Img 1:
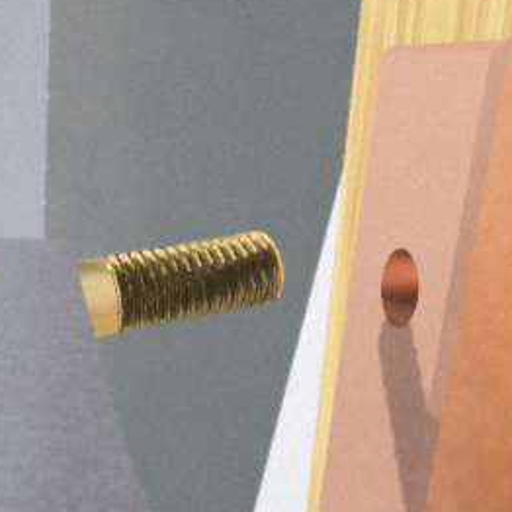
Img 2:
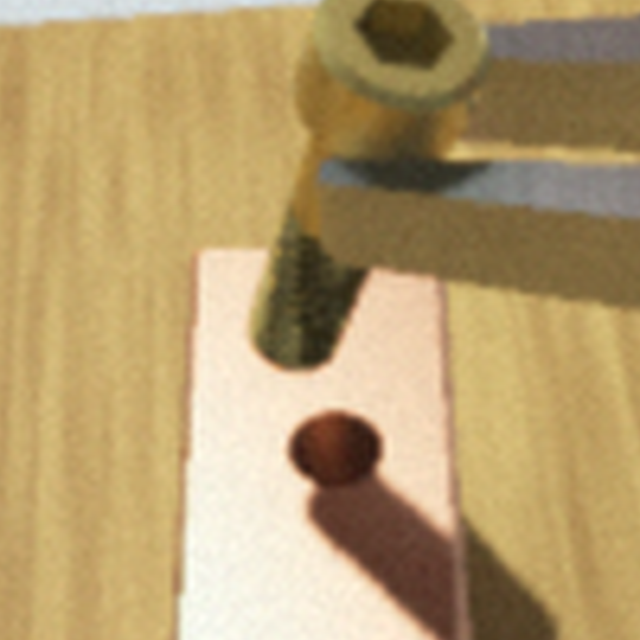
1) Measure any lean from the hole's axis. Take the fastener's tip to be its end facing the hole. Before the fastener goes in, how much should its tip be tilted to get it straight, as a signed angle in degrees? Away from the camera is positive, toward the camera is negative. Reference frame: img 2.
-8°

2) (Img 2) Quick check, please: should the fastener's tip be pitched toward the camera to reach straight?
Yes

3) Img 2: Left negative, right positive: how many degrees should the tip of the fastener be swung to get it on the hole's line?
14°

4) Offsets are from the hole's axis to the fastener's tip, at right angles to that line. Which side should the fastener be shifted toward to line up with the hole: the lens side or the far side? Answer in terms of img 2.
the lens side

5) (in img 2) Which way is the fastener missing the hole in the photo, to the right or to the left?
It's missing it to the left.
